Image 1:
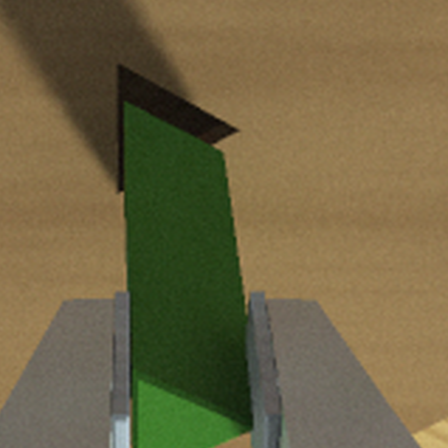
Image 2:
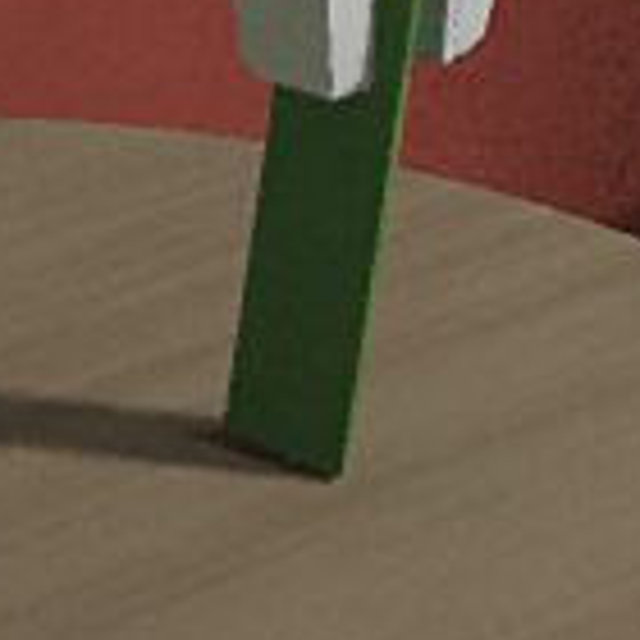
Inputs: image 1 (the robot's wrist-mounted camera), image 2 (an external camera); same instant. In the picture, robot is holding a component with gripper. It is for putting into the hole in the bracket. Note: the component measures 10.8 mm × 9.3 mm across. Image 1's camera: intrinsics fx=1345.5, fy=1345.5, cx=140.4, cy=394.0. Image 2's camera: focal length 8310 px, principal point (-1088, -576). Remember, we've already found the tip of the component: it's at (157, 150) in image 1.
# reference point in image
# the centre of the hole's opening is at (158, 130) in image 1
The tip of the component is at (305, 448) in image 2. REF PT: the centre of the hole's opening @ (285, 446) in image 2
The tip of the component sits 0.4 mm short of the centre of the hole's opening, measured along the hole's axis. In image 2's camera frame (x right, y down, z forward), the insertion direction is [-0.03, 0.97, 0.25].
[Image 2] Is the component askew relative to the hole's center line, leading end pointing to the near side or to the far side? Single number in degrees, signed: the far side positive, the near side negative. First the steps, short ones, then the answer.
Leading end at (305, 448)
20 mm back along its center line: (344, 196)
If it were straight, that would be at (325, 192)
The difference has a component of 1.7 px to the near side
At about 4.53 px/mm, that's 1.7 / 4.53 = 0.4 mm
Its tail end leans asin(0.4 / 20) = 1° that way, so its leading end points to the far side
=> 1
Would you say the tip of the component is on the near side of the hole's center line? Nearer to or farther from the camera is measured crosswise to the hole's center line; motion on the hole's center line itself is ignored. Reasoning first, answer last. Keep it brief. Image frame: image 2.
Image 2: leading end at (305, 448), hole at (285, 446)
Image 1: leading end at (157, 150), hole at (158, 130)
Let g be the gap along the axis, d the offset away from image 2's camera, and s the offset to the right in image 2
s ≈ 1.5 mm
In image 2 it looks 0.0 mm out along the axis: 0.93 g + 0.36 d = 0.0
In image 1 it looks -0.2 mm across the axis (right is positive): 0.84 d + 0.54 s = -0.2
Solving: g = 0.5 mm, d = -1.2 mm
=> Yes
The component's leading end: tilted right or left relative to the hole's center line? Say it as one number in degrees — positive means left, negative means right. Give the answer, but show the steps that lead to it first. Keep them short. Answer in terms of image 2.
Leading end at (305, 448)
20 mm back along its center line: (344, 196)
If it were straight, that would be at (325, 192)
The difference has a component of 19.2 px right
At about 13.91 px/mm, that's 19.2 / 13.91 = 1.4 mm
Its tail end leans asin(1.4 / 20) = 4° that way, so its leading end points left
=> 4
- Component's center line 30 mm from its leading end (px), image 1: (171, 348)
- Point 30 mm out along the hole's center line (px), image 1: (163, 303)
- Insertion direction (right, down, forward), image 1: [0.00, -0.59, 0.81]
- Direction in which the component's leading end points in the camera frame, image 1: [-0.03, -0.64, 0.76]
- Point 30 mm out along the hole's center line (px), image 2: (314, 60)
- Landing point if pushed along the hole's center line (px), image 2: (305, 453)
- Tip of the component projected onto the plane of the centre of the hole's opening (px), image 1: (157, 148)
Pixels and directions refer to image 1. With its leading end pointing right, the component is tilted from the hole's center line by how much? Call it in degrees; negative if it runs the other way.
-1
